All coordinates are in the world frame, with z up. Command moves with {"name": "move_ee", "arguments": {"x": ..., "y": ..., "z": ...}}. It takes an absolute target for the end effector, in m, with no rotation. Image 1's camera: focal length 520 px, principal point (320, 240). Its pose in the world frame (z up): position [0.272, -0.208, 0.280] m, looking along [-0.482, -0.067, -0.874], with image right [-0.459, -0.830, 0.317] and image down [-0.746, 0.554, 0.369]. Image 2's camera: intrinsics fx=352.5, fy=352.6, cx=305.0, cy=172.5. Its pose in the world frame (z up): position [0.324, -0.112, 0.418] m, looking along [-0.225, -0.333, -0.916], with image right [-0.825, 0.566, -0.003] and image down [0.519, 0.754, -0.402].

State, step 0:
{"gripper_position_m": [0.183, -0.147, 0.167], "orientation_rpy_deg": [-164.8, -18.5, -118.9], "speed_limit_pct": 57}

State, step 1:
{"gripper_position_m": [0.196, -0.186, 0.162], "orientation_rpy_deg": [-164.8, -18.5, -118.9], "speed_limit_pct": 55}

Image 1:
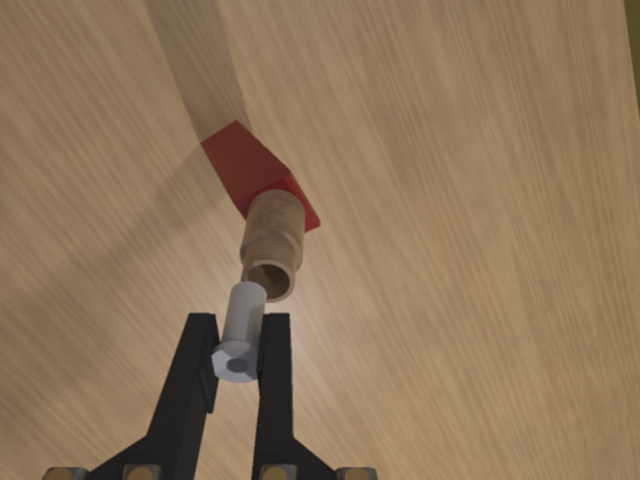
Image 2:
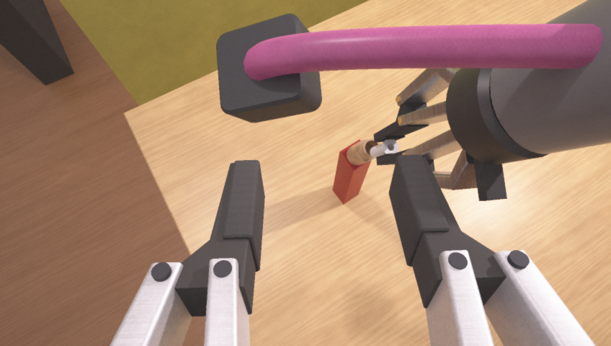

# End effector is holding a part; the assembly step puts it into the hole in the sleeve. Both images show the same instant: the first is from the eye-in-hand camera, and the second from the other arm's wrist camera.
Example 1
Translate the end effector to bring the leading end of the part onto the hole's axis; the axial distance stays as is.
{"name": "move_ee", "arguments": {"x": 0.194, "y": -0.190, "z": 0.164}}
